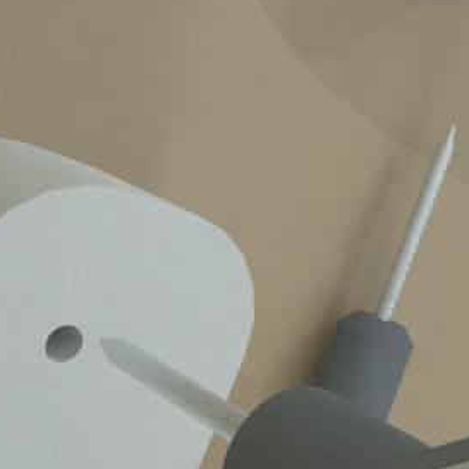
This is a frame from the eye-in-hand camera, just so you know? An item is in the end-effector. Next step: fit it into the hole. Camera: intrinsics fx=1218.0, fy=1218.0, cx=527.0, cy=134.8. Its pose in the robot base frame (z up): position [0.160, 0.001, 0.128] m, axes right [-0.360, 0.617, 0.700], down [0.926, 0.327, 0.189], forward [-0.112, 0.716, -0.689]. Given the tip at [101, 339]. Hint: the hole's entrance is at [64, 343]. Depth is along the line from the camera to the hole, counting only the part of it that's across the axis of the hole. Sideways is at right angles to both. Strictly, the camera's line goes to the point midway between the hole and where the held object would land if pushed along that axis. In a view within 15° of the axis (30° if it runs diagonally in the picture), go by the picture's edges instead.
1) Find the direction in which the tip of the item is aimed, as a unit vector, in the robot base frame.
[0.02, 0.03, -1.00]
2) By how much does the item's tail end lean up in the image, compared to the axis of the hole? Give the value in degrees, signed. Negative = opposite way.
0.4
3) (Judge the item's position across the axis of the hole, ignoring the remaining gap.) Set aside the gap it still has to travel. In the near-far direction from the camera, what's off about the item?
It's too near the camera.
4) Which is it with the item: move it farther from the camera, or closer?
Move it farther from the camera, 2.5 mm.
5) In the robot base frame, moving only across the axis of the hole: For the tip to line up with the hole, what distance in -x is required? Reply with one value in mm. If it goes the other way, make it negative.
-2.7
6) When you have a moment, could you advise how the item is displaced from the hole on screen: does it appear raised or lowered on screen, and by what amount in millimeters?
Raised, 2.0 mm
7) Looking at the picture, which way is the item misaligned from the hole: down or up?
Up
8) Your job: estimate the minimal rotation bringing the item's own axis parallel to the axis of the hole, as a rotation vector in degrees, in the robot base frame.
[-2, 1, 0]
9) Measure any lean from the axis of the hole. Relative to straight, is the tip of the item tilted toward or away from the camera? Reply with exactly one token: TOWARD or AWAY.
AWAY
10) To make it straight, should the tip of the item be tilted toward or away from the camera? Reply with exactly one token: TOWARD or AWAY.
TOWARD
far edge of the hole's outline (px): [77, 353]
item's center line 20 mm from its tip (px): [218, 415]
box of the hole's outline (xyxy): [45, 325, 82, 362]
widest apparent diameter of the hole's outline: 41 px
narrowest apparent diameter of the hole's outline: 33 px
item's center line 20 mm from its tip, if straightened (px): [223, 420]
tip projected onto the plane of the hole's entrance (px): [59, 312]
